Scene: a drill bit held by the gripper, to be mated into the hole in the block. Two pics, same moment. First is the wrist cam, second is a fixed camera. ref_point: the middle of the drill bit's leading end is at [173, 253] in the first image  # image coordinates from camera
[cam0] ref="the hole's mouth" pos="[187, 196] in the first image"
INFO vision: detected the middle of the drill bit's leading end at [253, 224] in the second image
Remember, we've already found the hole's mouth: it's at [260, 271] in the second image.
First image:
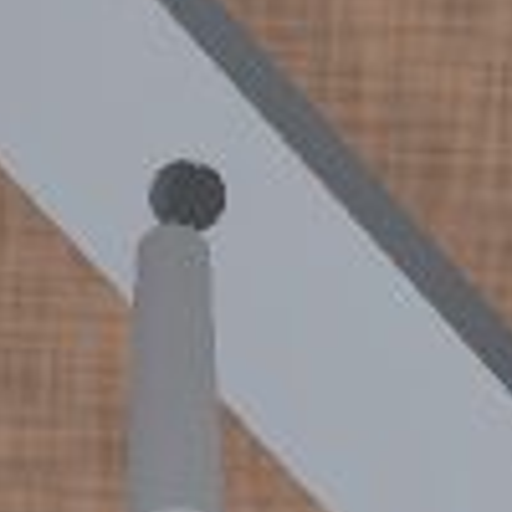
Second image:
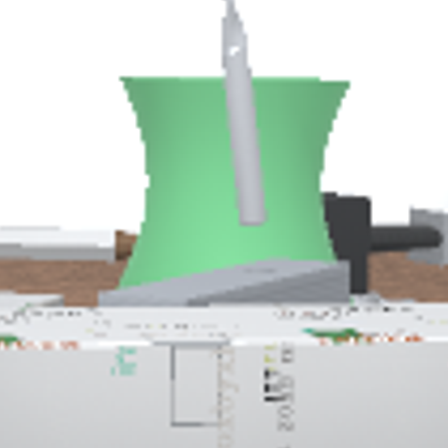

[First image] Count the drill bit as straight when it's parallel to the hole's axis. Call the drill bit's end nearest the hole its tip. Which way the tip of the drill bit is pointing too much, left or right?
It points too much to the left.
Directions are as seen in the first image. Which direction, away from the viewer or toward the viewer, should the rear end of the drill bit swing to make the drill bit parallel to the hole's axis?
toward
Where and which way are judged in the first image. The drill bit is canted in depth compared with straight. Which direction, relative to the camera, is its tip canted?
Toward the camera
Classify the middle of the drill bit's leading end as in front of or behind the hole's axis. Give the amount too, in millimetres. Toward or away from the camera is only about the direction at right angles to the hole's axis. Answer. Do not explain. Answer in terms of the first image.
1.5 mm behind
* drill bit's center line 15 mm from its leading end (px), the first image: [173, 363]
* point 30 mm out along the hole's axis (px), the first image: [157, 342]
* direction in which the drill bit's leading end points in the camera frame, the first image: [-0.07, -0.39, 0.92]
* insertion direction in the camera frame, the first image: [0.00, -0.24, 0.97]
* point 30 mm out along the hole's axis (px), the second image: [262, 117]
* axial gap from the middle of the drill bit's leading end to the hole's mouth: 9.3 mm
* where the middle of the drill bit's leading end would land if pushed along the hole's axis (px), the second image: [252, 271]
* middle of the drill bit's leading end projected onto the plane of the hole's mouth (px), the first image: [181, 214]
